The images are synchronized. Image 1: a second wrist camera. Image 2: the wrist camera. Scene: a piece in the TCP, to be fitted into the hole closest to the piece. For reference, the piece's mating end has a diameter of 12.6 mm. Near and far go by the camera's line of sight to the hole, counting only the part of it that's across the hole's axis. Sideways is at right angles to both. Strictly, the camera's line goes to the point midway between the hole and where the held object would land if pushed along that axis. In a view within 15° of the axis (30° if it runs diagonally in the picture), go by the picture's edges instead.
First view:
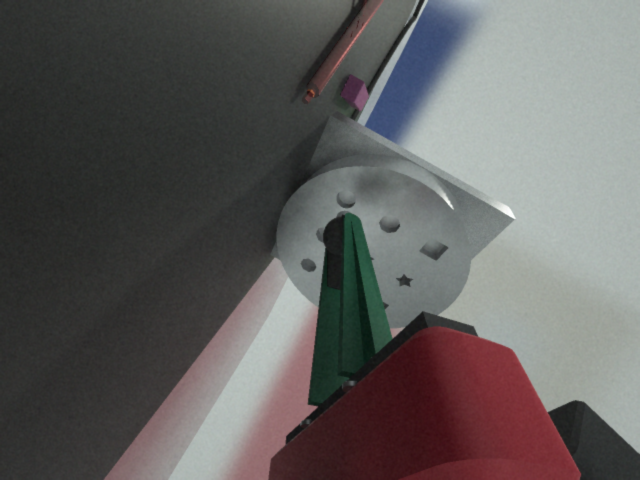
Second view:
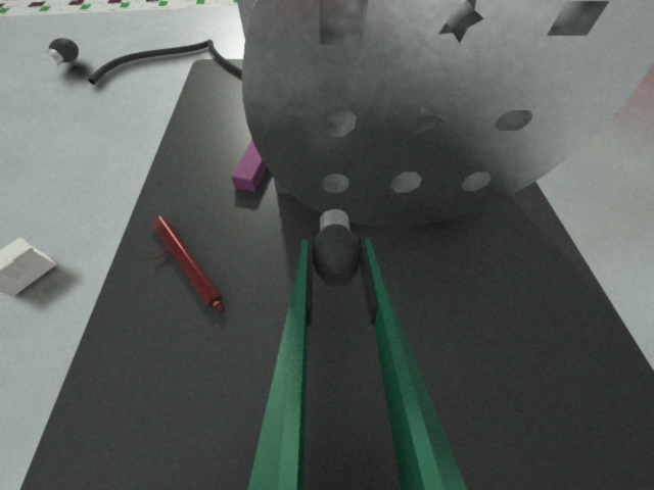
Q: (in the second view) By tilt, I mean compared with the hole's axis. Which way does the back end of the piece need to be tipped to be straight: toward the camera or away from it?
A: The back end needs to be tipped away from the camera.

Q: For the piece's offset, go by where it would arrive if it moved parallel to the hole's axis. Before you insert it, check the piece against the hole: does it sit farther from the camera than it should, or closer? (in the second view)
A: Closer

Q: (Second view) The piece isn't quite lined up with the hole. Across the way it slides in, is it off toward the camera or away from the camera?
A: toward
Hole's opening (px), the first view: (345, 199)
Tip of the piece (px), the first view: (345, 218)
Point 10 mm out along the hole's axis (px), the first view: (342, 205)
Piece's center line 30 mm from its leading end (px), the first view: (336, 245)
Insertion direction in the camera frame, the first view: [0.31, -0.49, 0.81]
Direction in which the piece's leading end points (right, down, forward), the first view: [0.24, -0.52, 0.82]
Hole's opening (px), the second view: (335, 183)
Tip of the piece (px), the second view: (334, 218)
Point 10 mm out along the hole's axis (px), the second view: (336, 198)
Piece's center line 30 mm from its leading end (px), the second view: (337, 277)
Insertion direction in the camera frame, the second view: [-0.03, -0.83, 0.55]
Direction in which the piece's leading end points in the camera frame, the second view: [-0.03, -0.79, 0.61]
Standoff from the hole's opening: 27.3 mm
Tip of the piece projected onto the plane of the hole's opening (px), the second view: (331, 174)
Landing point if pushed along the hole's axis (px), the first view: (354, 201)

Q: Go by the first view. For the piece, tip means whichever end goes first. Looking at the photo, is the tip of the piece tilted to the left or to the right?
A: To the left.

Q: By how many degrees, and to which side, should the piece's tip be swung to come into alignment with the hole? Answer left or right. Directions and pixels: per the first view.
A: 4 degrees, right
